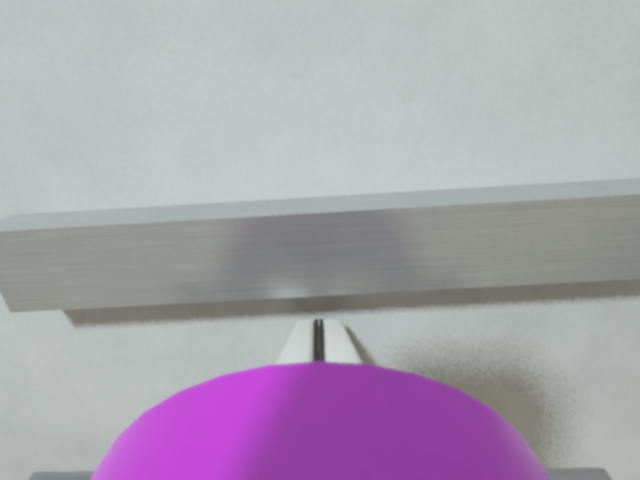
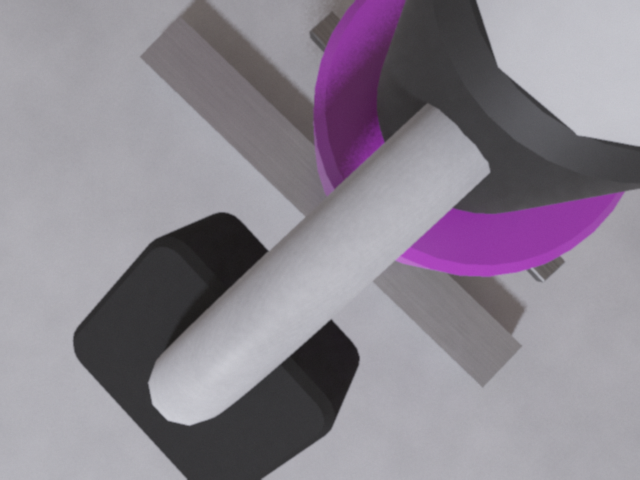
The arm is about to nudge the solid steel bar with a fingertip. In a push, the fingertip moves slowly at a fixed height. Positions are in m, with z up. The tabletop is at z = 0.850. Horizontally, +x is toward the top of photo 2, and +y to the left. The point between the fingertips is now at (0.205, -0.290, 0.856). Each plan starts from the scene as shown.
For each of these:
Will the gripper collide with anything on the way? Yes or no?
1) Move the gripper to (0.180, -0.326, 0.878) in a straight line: No
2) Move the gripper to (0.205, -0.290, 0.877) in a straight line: No
